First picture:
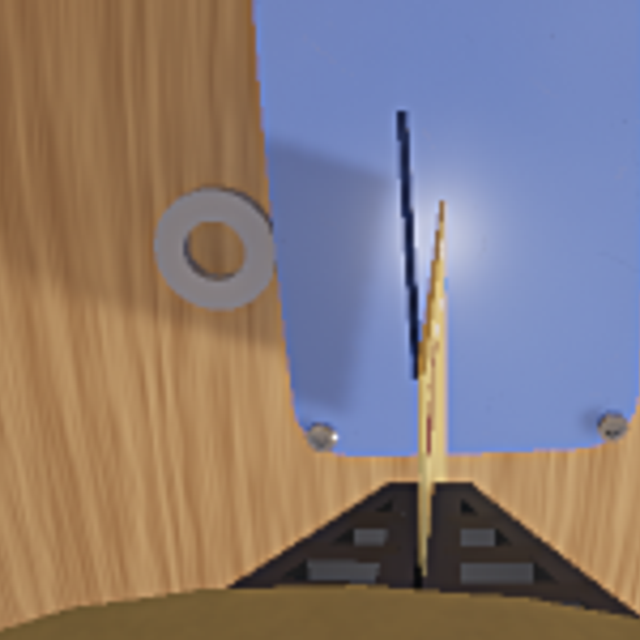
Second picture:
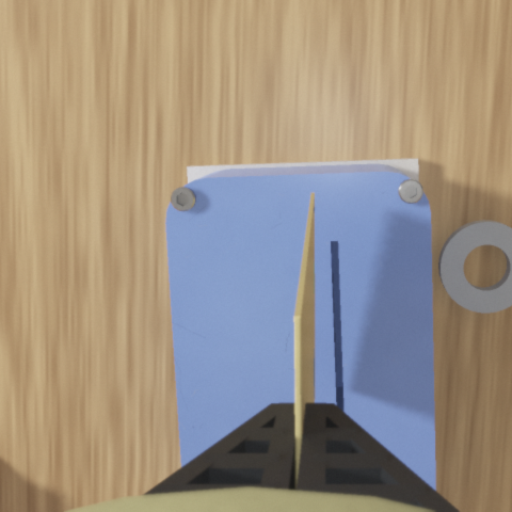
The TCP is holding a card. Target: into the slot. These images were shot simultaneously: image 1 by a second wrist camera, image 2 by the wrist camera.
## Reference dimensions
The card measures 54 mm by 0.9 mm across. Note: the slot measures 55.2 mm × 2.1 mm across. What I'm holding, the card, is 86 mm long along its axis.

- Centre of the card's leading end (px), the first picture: [443, 337]
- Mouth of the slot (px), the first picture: [409, 251]
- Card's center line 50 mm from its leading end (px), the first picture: [435, 454]
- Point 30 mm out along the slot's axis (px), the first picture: [401, 313]
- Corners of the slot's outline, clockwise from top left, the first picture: [396, 113], [407, 112], [422, 377], [412, 377]
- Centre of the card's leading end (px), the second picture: [313, 292]
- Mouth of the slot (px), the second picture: [337, 338]
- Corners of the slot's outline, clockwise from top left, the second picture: [330, 241], [338, 241], [344, 432], [337, 432]
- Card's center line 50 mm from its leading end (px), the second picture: [307, 379]
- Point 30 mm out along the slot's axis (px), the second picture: [338, 379]
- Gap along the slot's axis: 7 mm
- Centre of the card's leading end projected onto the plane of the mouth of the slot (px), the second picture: [314, 286]
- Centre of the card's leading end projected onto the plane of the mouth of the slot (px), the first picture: [444, 322]

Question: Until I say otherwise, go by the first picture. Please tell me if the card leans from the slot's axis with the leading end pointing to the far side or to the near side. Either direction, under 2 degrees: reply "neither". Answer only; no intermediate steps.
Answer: Far side

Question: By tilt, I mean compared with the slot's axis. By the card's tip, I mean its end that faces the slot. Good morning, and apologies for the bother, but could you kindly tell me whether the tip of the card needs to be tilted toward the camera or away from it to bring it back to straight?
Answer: Toward

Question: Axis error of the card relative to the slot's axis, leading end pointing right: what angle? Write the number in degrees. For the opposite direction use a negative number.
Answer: 1

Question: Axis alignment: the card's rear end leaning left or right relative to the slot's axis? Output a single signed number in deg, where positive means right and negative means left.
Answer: -1

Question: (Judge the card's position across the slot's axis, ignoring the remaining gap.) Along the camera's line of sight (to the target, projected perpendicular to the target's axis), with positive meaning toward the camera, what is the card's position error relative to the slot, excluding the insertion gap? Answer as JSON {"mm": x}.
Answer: {"mm": -14}

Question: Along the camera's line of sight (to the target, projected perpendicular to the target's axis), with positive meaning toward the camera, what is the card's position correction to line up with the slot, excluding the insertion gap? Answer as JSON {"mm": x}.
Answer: {"mm": 14}

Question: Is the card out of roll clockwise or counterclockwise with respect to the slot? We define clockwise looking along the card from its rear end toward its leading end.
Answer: Clockwise

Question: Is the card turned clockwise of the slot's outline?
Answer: Yes.

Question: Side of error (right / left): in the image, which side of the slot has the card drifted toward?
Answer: Right

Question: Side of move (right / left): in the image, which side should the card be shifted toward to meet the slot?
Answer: Left

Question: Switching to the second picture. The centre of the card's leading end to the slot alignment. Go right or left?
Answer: Right
